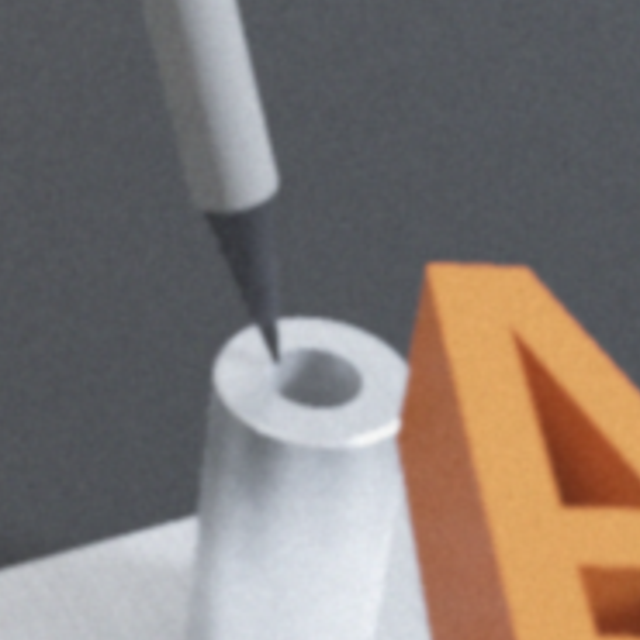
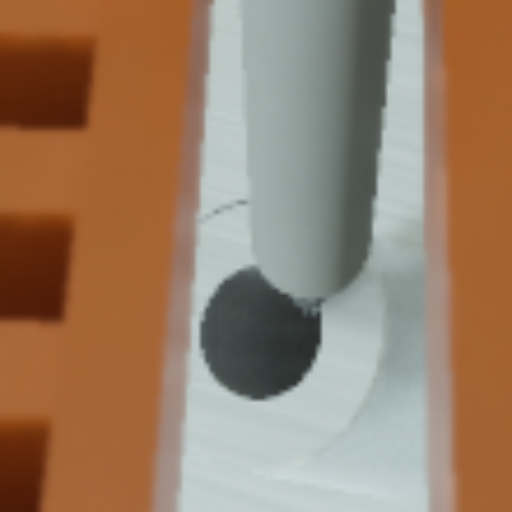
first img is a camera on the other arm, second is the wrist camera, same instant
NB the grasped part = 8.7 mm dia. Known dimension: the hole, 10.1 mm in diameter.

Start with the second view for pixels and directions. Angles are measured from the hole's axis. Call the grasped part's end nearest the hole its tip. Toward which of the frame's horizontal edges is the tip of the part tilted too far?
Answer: Toward the bottom edge

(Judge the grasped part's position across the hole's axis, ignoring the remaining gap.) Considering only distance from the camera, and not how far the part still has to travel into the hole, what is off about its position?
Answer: It is too close to the camera

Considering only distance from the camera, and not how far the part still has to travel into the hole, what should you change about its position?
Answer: Move it farther from the camera

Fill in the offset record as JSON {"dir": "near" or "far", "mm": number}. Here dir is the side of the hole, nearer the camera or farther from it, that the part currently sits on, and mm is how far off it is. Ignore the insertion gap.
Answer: {"dir": "near", "mm": 3.3}

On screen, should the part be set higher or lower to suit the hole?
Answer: lower

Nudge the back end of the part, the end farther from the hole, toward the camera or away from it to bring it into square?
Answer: Away from it

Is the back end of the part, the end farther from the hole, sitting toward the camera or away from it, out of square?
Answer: Toward the camera

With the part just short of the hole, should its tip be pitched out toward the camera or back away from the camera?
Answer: Out toward the camera
